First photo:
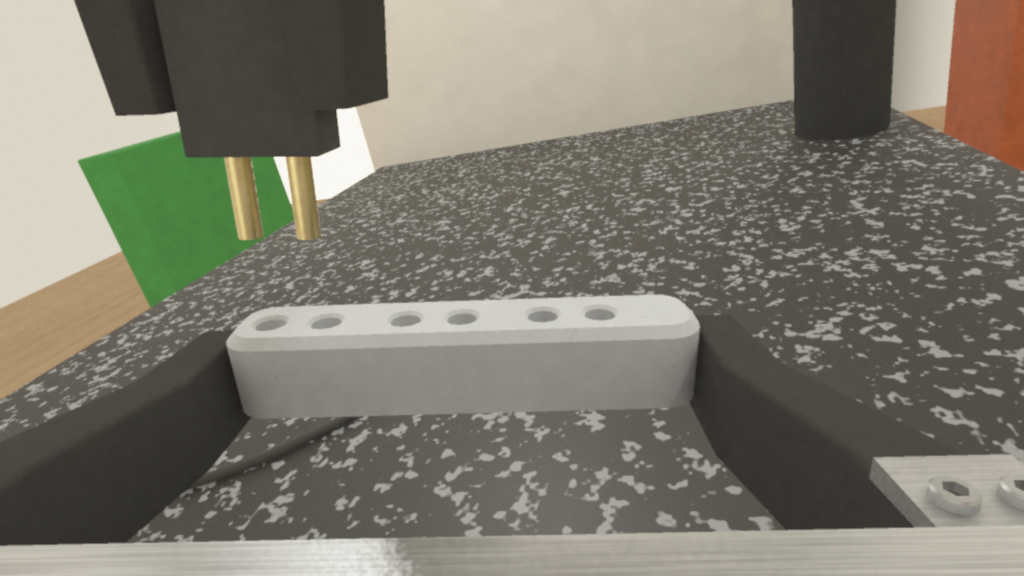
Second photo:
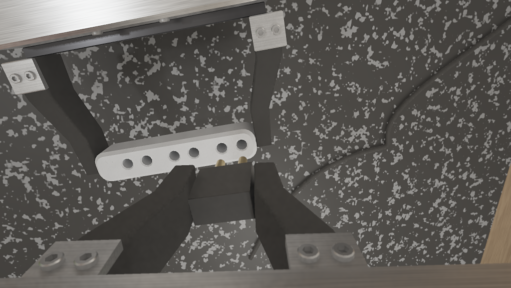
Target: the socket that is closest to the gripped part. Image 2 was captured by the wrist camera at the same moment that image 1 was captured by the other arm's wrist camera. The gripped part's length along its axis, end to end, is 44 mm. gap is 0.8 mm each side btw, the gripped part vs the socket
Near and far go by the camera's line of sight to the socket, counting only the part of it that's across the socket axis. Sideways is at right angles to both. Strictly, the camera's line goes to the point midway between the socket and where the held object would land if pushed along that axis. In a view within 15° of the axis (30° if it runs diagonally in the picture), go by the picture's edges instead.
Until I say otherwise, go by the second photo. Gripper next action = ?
Swing the gripped part's rear end 3 degrees toward the viewer, pivoting on its tip. Move the gripped part 1.7 mm to the left and 1.5 mm toward the viewer. Then slide it straight in.

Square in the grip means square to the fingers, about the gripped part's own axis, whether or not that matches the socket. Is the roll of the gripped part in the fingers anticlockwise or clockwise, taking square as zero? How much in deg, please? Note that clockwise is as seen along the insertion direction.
Anticlockwise, 7 degrees

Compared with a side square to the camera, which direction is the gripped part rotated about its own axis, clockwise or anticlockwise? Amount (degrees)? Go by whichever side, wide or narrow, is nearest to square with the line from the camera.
Anticlockwise, 22 degrees
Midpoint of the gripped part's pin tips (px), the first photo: [280, 236]
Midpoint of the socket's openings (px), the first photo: [298, 321]
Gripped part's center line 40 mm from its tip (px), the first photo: [247, 22]
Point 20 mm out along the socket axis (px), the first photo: [279, 231]
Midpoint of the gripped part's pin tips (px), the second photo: [231, 161]
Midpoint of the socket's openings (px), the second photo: [231, 146]
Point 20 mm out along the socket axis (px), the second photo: [228, 159]
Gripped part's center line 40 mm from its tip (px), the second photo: [222, 204]
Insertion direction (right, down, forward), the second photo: [0.00, -0.34, 0.94]
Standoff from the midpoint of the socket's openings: 18.4 mm
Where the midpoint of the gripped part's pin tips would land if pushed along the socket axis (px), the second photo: [234, 149]
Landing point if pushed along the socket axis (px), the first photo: [296, 317]

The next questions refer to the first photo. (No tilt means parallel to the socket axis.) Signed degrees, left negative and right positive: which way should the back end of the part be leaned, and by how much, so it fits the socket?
-3°
